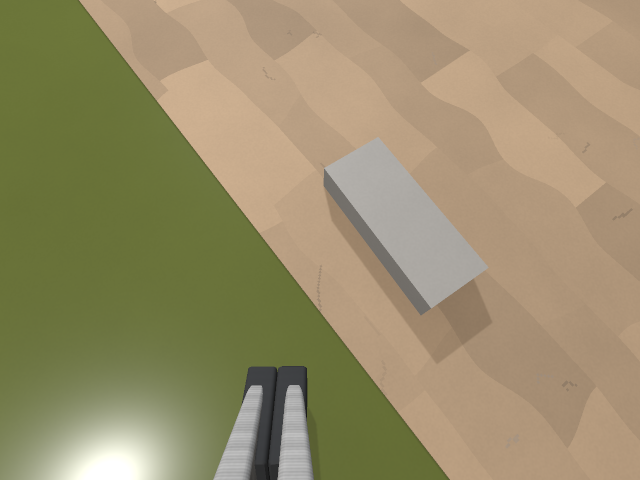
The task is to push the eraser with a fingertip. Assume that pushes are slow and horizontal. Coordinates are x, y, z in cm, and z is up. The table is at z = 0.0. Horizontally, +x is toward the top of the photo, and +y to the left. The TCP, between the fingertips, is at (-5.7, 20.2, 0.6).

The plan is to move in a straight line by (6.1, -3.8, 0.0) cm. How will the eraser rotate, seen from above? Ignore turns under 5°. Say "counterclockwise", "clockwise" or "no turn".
clockwise

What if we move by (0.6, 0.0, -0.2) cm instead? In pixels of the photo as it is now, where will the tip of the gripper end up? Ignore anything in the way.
(280, 354)

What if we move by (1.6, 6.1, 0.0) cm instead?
(59, 316)

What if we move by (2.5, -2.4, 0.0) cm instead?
(365, 287)
